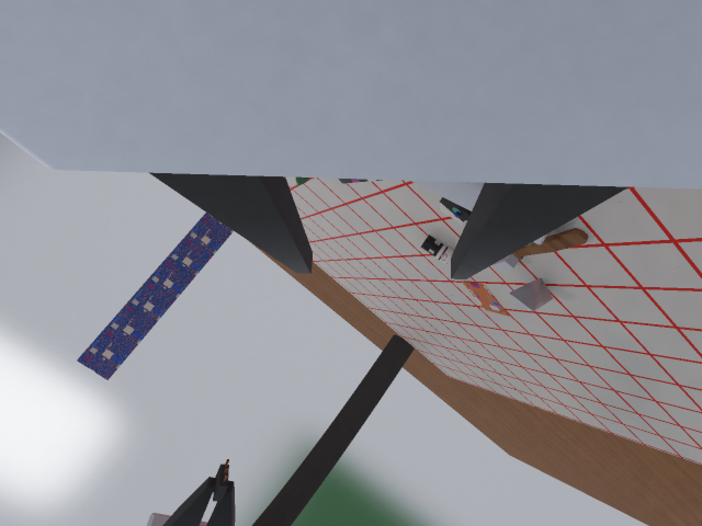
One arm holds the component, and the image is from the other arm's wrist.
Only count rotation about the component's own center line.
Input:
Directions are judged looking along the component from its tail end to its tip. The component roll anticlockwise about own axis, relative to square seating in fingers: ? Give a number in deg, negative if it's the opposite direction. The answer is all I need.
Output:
-9
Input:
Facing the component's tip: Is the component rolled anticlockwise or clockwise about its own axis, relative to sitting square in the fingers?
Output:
Anticlockwise
